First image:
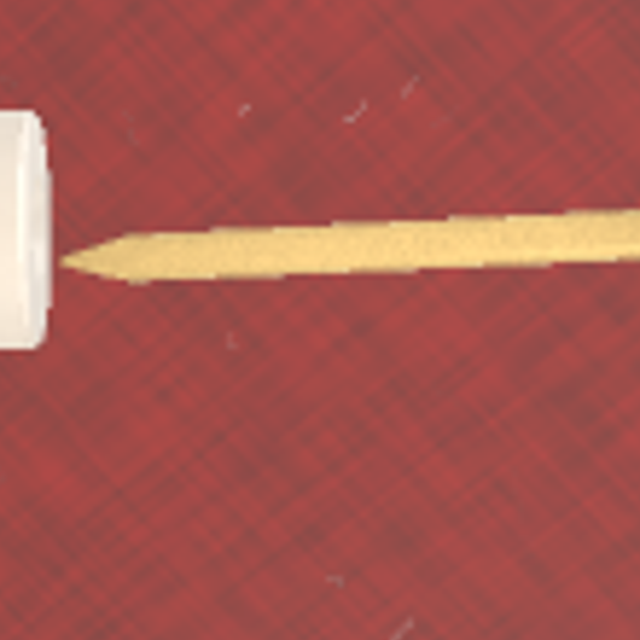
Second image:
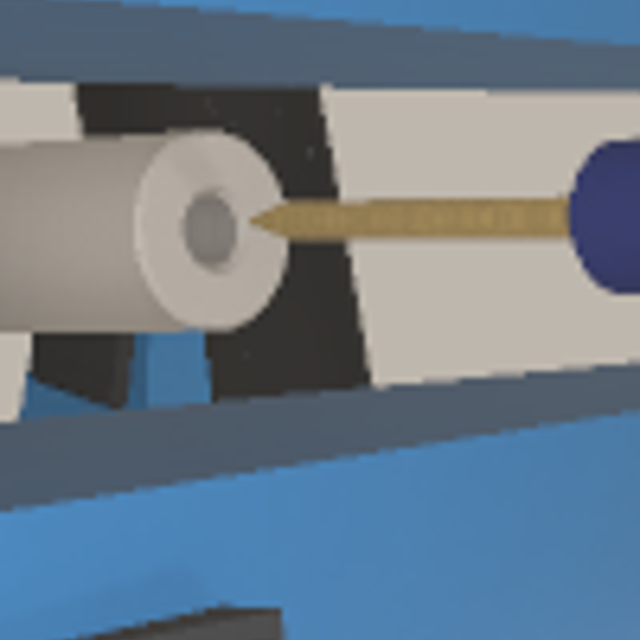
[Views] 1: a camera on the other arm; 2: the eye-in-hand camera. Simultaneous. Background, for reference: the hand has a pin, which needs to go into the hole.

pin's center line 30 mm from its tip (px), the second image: (551, 217)
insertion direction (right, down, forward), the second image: [-0.85, 0.00, 0.53]
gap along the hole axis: 1 mm
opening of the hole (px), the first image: (38, 229)
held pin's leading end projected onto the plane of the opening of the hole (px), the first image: (40, 262)
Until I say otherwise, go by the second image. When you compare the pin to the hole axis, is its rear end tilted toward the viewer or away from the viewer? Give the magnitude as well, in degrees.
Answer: toward, 1°
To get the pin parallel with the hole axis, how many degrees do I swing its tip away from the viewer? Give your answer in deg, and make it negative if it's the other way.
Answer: -1
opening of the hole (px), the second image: (217, 230)
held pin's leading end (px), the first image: (60, 261)
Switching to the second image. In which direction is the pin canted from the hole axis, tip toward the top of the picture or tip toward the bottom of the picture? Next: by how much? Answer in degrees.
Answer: up, 1°
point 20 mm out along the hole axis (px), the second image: (415, 222)
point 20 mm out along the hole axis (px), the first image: (374, 219)
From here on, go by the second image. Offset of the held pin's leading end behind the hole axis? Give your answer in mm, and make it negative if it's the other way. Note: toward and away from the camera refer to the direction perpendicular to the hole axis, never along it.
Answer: 2
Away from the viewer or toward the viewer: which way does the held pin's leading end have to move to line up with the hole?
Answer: toward
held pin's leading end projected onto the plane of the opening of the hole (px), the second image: (238, 221)
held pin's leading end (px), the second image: (250, 221)
